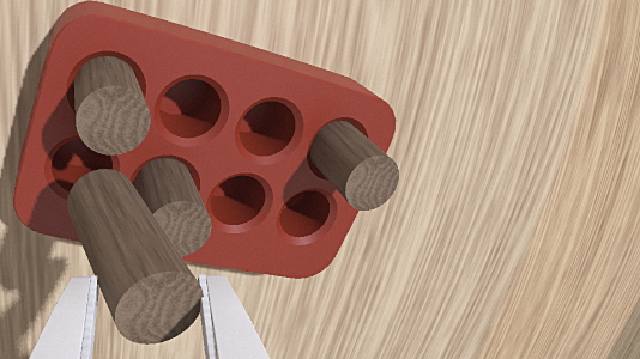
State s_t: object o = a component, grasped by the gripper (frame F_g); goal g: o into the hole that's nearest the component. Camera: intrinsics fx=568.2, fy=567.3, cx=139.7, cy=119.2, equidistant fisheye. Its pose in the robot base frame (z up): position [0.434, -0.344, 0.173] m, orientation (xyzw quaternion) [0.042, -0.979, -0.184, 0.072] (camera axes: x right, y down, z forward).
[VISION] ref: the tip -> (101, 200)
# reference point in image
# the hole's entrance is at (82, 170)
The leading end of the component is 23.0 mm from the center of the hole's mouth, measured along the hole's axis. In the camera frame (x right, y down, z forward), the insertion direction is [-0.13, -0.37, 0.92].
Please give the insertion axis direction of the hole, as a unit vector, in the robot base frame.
[0.00, 0.00, -1.00]

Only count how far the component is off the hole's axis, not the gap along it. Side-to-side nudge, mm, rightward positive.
-4.5 mm

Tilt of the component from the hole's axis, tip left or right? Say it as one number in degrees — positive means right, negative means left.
-10.4

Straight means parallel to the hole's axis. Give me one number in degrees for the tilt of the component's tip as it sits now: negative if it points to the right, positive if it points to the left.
+10.4°

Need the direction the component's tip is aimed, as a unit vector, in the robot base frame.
[0.18, 0.03, -0.98]

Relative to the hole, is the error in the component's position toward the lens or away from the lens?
Toward the lens

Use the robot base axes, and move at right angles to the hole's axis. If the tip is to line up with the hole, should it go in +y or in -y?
+y

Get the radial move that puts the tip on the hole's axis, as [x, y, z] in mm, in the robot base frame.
[4.0, 2.9, 0.0]
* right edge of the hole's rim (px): (113, 166)
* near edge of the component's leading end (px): (98, 169)
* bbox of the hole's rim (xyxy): [51, 141, 113, 197]
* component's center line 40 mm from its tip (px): (150, 292)
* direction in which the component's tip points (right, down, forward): [-0.30, -0.34, 0.89]
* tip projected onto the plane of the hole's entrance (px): (96, 161)
